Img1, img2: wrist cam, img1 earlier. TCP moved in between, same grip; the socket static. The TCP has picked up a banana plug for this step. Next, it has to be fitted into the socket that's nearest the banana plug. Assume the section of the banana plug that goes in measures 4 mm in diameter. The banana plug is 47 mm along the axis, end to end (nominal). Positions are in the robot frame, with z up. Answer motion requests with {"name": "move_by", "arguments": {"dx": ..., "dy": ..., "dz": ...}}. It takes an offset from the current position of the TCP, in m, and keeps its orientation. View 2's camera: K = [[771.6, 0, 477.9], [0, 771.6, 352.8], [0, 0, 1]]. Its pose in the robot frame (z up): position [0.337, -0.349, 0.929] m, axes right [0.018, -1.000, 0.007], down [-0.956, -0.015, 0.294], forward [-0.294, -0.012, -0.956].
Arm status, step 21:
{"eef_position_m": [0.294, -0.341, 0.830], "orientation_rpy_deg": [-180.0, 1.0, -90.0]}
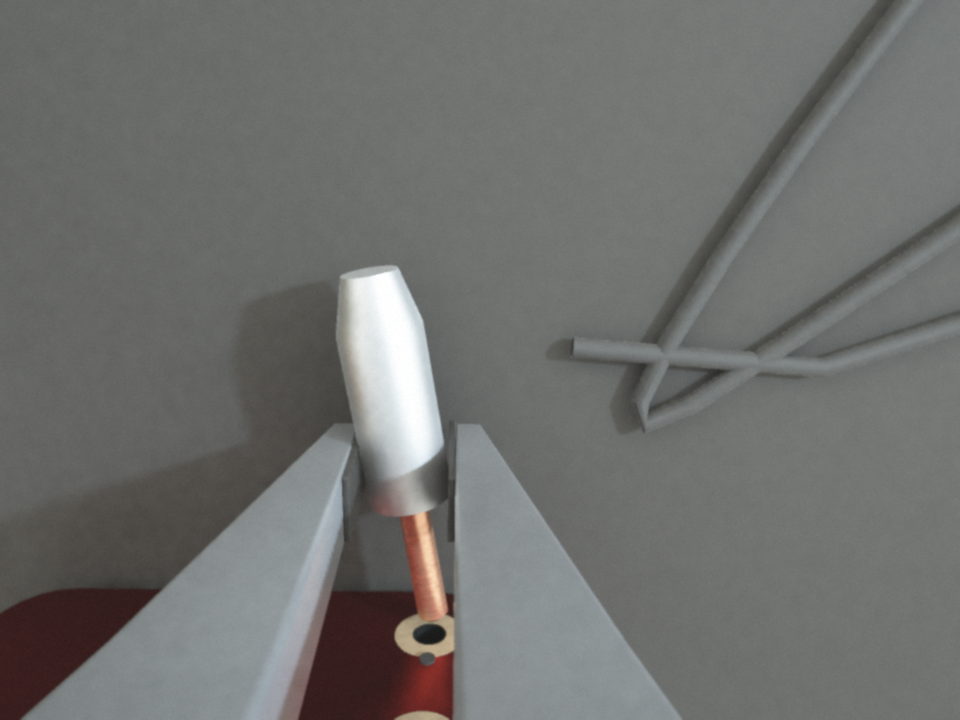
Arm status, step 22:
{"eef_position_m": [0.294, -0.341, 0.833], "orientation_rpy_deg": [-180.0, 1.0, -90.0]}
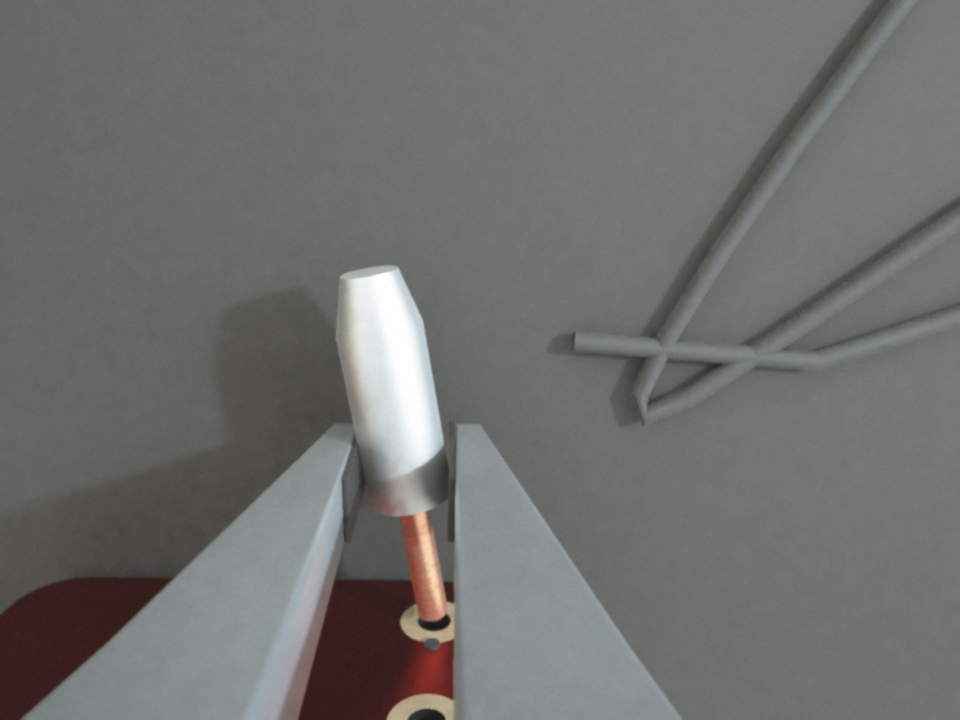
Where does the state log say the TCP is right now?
[0.294, -0.341, 0.833]

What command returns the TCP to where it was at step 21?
{"name": "move_by", "arguments": {"dx": 0.000, "dy": 0.000, "dz": -0.003}}
